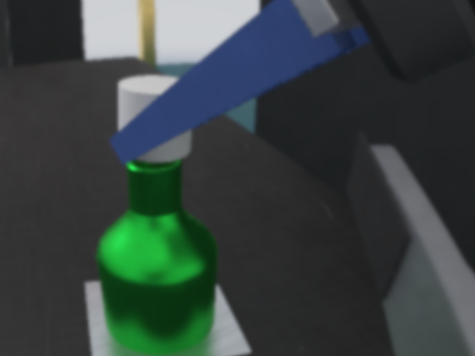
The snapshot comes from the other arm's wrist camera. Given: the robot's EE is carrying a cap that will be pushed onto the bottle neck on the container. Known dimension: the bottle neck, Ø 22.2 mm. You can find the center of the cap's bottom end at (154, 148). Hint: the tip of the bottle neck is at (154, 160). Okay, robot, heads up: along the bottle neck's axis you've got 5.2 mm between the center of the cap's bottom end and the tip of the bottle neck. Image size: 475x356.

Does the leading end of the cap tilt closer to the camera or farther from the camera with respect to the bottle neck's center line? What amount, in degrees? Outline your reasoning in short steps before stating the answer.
If it were straight, the cap would be seen about 70° from end-on
It's seen about 68° from end-on
Its back end leans 70 - 68 = 2° closer to the camera, so its leading end points farther from the camera
Answer: 2 degrees farther
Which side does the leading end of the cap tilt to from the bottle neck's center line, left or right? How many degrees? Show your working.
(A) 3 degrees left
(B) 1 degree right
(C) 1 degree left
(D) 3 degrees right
Leading end at (154, 148)
20 mm back along its center line: (156, 99)
If it were straight, that would be at (153, 99)
The difference has a component of 2.9 px right
At about 2.63 px/mm, that's 2.9 / 2.63 = 1.1 mm
Its back end leans asin(1.1 / 20) = 3° that way, so its leading end points left
Answer: A
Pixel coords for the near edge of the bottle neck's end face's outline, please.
(154, 170)
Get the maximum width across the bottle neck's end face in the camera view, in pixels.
53
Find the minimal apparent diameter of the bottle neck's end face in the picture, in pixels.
19
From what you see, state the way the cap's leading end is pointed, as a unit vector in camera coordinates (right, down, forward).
[-0.05, 0.88, 0.47]
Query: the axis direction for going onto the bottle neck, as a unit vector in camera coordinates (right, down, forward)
[0.01, 0.90, 0.44]
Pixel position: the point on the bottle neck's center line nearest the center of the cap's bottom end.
(153, 148)
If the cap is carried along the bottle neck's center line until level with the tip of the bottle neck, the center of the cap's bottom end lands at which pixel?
(154, 160)
